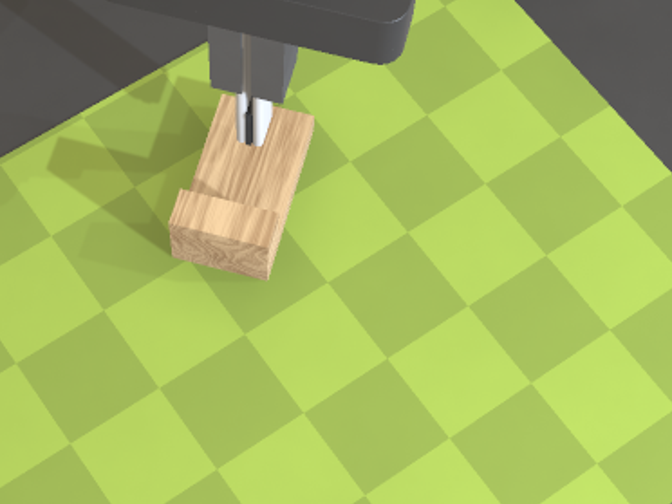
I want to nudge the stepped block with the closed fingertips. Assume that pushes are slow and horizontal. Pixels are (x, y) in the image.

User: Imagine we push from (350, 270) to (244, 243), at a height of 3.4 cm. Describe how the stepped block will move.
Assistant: It slides, and turns clockwise by about 15° (seen from above).

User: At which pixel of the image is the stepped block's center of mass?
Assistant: (239, 196)

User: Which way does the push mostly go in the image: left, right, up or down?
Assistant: left
